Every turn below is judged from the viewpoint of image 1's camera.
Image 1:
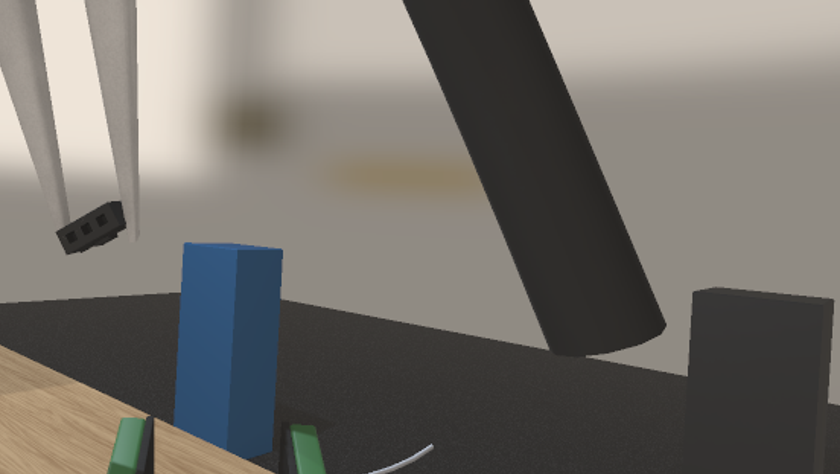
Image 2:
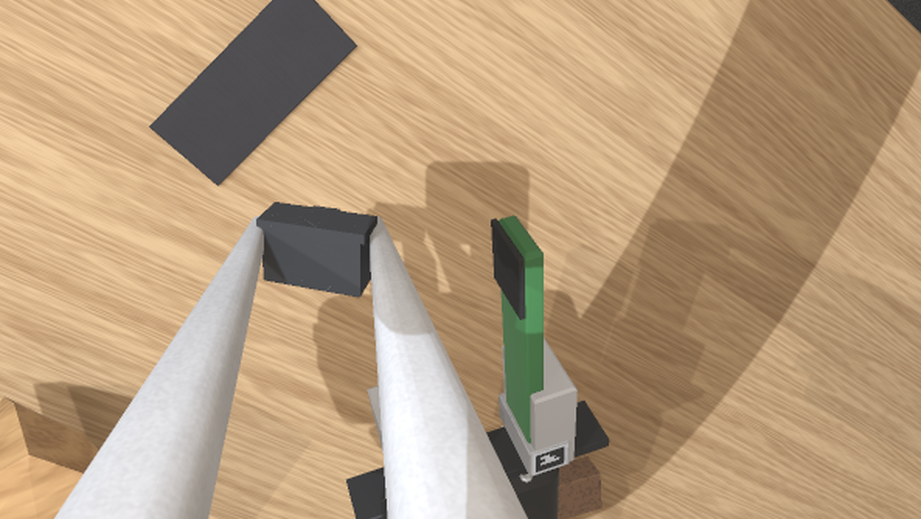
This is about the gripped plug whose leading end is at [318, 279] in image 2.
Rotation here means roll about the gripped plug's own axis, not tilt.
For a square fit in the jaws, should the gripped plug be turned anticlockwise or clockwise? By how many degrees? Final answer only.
clockwise, 19°
